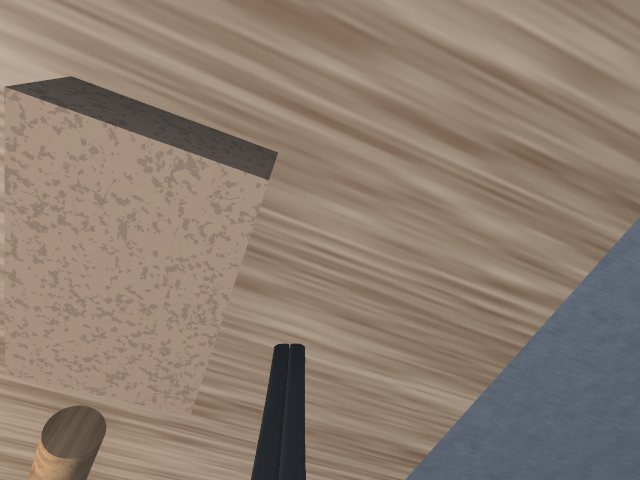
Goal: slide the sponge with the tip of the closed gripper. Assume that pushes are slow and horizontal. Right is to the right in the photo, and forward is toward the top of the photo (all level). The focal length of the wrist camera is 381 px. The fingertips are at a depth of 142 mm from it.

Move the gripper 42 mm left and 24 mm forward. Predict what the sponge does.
It slides along with almost no turn.
